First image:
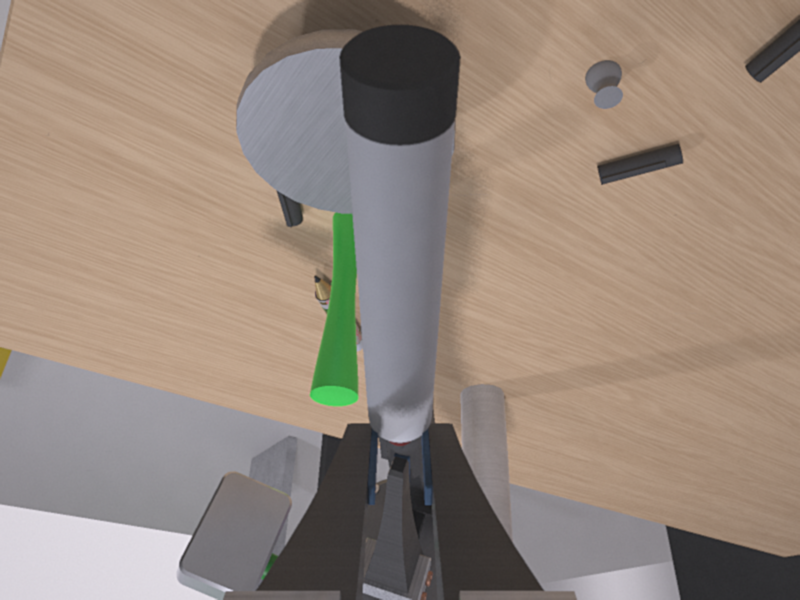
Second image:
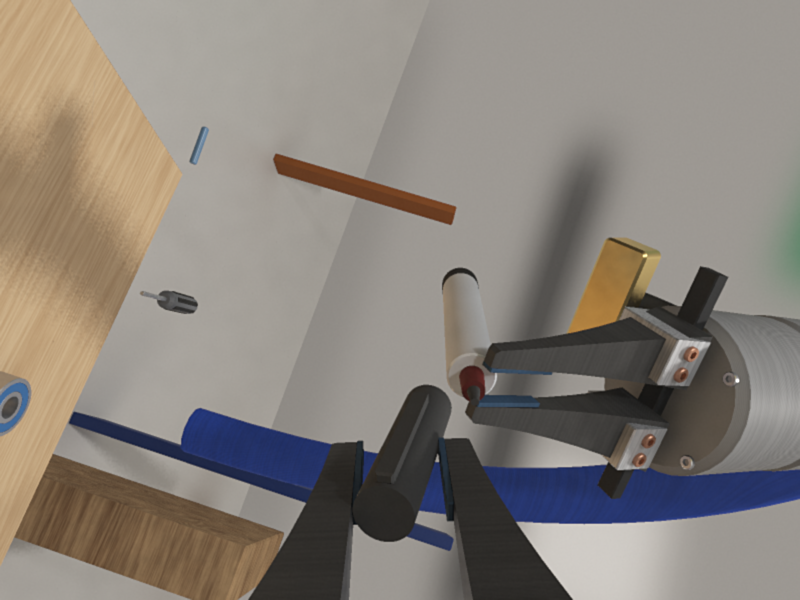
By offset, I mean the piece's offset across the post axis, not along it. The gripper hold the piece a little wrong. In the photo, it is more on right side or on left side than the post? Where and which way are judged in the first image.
Right side
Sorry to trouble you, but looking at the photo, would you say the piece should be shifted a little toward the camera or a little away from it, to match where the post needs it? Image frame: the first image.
toward
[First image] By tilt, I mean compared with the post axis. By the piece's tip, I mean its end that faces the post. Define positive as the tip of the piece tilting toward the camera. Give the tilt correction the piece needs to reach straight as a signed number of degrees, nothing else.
-10
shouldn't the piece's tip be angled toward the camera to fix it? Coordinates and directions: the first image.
no
